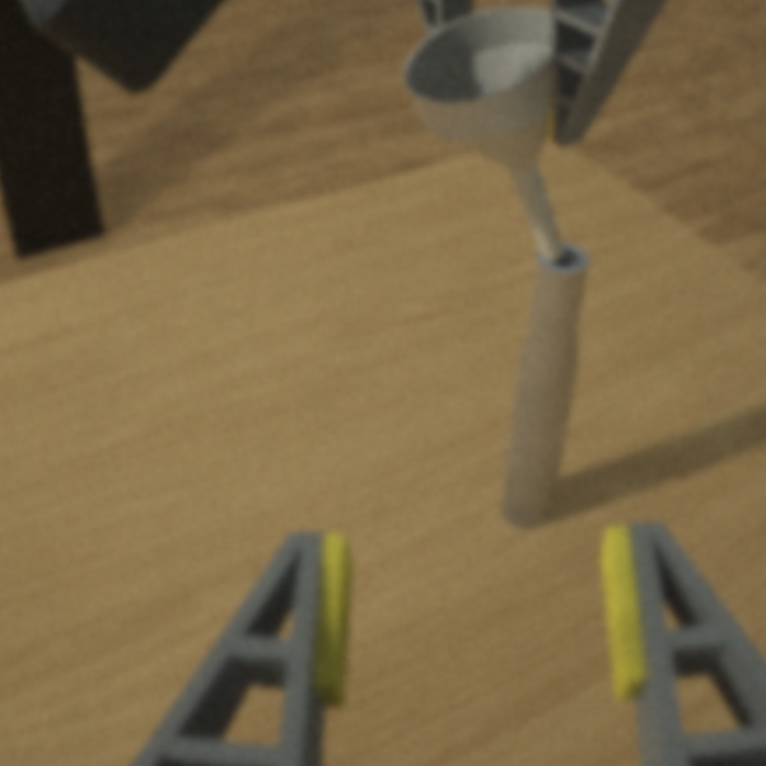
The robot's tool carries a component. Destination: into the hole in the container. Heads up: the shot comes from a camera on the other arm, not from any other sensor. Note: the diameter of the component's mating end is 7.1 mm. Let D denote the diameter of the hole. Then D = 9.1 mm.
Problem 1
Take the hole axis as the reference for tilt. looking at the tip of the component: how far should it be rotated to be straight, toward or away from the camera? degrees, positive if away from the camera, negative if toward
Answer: -12°
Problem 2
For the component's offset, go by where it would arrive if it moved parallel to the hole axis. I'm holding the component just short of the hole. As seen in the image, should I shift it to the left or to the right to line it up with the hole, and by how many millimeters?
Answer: To the right, 2.7 mm
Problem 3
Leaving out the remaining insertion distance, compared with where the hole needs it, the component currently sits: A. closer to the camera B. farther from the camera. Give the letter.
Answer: A
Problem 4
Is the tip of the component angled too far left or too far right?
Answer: Too far right
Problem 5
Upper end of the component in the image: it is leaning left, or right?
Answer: left
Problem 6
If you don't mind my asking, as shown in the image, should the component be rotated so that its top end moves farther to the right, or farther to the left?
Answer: Its top end should move 19° farther to the right.
